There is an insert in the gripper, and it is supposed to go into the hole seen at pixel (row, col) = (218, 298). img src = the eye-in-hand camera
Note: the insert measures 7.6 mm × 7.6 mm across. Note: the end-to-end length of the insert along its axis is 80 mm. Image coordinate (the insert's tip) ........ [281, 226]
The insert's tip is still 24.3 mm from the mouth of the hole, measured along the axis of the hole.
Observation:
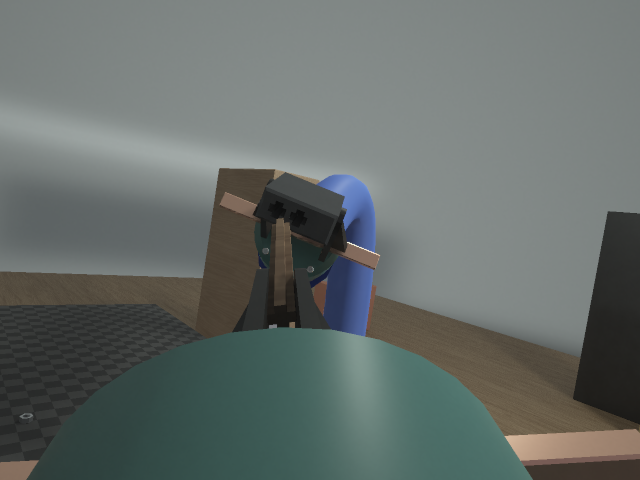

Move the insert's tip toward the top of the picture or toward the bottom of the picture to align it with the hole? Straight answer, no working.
Down
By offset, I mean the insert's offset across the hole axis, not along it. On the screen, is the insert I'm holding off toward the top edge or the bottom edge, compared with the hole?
top
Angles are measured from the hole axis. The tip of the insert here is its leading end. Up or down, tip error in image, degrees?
Up 2°
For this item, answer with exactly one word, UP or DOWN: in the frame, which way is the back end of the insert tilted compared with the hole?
DOWN
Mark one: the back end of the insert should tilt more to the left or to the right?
left
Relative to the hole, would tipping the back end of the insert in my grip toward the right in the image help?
No
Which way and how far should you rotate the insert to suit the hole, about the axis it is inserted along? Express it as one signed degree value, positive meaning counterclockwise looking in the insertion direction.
-27°
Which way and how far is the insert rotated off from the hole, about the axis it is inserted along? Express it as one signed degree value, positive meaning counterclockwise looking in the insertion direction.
+27°
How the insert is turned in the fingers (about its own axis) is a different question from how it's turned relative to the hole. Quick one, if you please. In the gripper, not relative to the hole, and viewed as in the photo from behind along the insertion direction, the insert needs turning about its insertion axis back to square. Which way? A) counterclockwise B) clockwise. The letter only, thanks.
B
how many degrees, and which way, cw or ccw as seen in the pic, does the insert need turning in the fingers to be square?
7° cw
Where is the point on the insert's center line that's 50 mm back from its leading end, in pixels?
[281, 272]
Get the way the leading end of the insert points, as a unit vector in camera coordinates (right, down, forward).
[-0.09, -0.33, 0.94]
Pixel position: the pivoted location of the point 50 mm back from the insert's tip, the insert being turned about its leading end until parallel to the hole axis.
[250, 266]
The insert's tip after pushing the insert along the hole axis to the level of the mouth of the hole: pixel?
[291, 213]
